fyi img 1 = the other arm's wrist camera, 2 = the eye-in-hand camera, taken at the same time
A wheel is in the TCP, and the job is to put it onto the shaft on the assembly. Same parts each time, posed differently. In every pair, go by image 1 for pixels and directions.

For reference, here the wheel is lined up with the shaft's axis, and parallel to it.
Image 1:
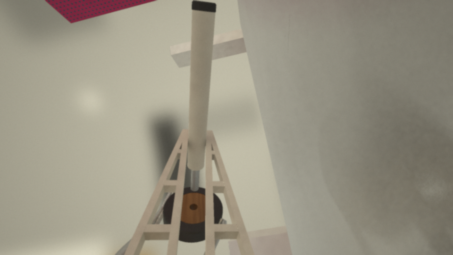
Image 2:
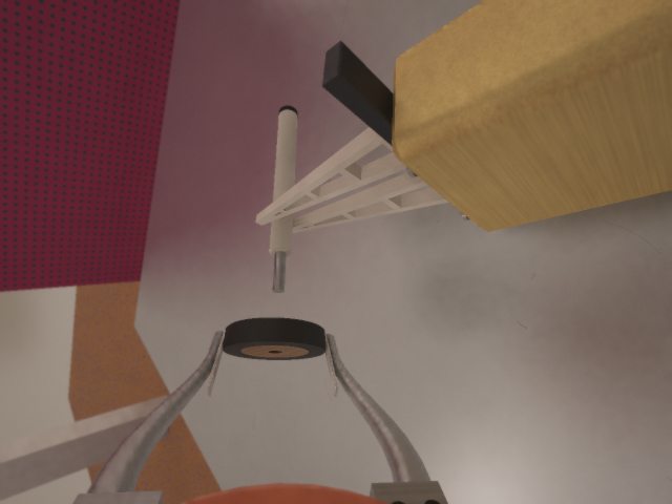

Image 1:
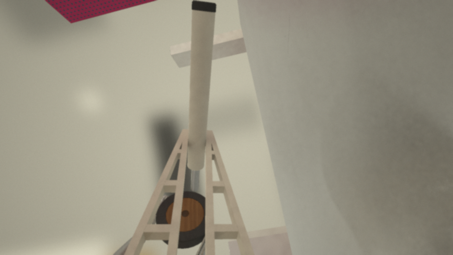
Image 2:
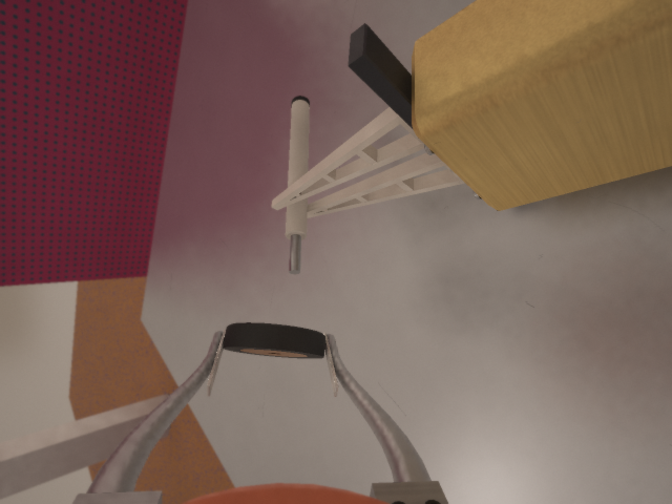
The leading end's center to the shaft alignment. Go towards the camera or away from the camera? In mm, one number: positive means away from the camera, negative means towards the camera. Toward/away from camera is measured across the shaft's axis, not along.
-3.4
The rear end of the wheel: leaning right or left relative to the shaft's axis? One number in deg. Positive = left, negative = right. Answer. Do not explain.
0
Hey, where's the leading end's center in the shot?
(185, 213)
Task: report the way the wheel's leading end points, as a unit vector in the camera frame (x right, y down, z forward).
[0.11, -0.81, -0.57]

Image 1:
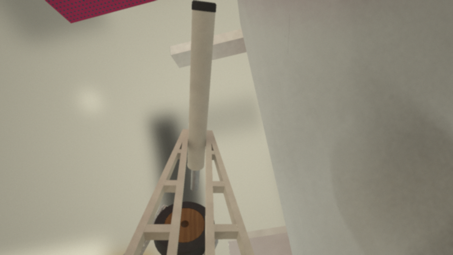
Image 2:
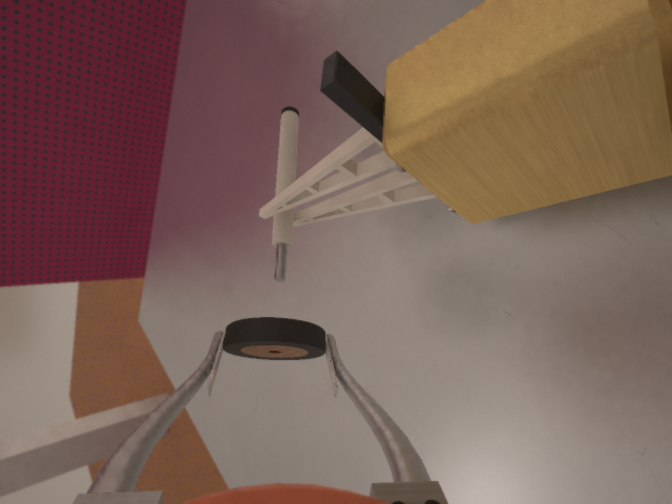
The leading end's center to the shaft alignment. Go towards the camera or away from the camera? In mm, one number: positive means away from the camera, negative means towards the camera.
6.7
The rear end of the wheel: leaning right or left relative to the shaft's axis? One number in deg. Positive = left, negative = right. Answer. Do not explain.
1
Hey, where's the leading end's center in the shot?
(184, 223)
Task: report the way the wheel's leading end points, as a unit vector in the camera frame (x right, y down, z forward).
[0.12, -0.87, -0.47]

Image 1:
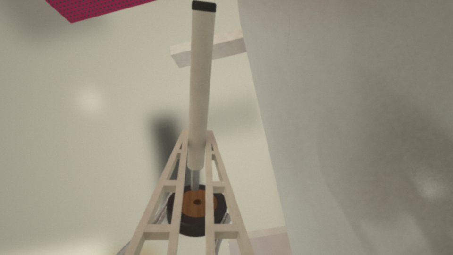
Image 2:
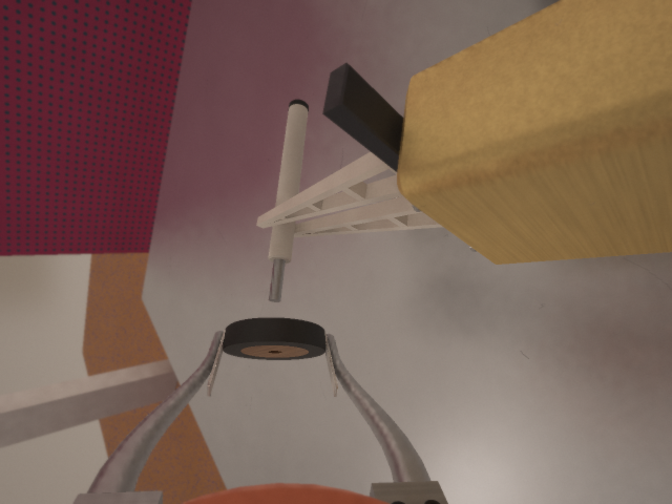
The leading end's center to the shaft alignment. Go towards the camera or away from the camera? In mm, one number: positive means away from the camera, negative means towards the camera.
0.4
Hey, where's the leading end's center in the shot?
(197, 202)
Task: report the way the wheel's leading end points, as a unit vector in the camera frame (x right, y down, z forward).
[0.09, -0.92, -0.38]

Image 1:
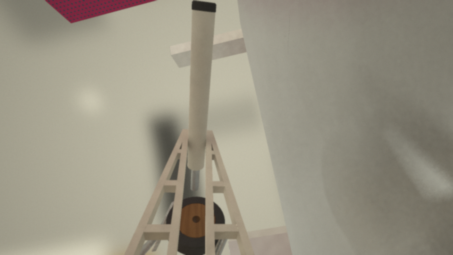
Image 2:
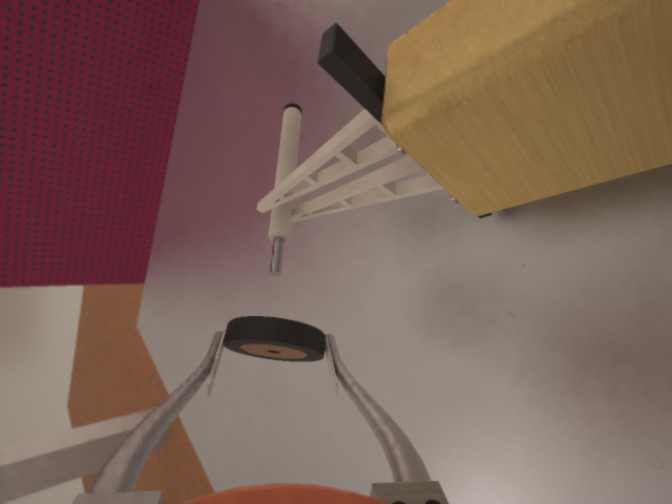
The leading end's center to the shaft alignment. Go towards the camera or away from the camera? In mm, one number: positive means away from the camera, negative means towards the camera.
2.9
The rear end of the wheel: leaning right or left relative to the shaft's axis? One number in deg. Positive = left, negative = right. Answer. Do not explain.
2
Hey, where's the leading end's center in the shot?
(196, 219)
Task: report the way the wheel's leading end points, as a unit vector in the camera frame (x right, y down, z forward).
[0.14, -0.84, -0.53]
